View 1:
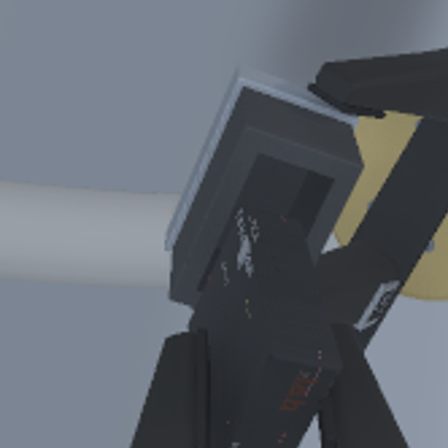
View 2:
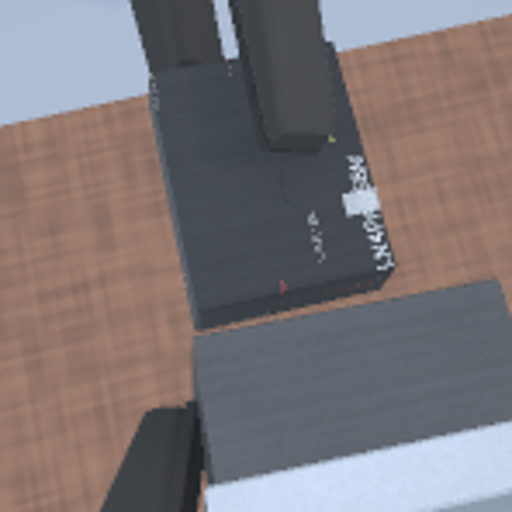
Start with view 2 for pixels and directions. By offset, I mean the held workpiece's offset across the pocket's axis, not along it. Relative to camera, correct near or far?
Near
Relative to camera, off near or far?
Far
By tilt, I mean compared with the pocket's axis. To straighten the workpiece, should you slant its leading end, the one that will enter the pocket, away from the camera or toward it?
toward
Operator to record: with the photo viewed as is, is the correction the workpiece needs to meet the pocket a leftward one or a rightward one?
Rightward
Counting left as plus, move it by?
-5.5 mm
